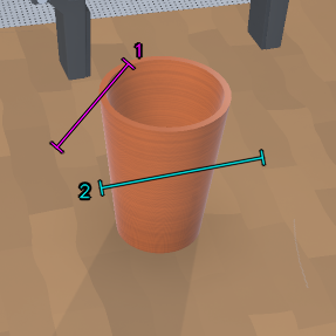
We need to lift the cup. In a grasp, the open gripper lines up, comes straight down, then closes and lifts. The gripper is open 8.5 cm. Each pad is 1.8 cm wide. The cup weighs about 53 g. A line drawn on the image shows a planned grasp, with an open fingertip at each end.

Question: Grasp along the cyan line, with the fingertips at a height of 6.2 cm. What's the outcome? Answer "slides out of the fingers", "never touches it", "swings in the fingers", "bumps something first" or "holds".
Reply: slides out of the fingers
